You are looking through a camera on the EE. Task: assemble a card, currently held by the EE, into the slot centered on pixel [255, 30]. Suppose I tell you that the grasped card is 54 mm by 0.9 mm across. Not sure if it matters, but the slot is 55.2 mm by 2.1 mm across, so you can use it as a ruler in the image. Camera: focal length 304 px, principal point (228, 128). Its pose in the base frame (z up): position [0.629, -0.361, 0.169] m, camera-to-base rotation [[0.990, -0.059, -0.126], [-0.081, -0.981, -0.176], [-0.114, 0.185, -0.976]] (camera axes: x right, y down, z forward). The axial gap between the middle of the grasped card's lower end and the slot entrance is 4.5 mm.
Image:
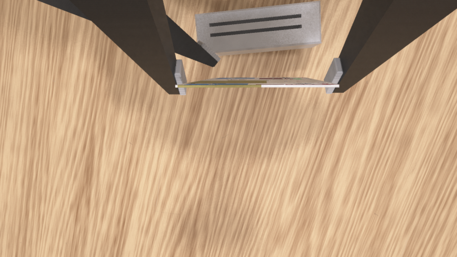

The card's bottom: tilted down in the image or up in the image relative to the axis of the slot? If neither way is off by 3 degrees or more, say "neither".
neither
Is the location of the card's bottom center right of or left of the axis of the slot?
Right
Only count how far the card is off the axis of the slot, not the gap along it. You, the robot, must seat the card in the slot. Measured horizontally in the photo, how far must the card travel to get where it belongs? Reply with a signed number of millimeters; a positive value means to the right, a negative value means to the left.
-3 mm
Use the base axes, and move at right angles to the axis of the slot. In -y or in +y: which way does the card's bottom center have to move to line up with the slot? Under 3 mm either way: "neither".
+y
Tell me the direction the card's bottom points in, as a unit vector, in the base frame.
[0.00, 0.01, -1.00]
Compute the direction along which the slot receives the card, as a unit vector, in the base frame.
[0.00, 0.00, -1.00]
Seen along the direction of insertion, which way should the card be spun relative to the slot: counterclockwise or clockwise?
It should be spun counterclockwise.
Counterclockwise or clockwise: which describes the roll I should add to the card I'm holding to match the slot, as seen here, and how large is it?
Counterclockwise, 4.2°.
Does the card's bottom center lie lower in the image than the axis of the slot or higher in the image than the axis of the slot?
Lower
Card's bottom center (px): (259, 78)
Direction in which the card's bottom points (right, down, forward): [0.12, -0.19, 0.97]
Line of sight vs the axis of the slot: 7.2 degrees
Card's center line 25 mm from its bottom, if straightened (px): (258, 79)
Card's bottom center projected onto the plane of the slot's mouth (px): (259, 78)
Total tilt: 0.4 degrees
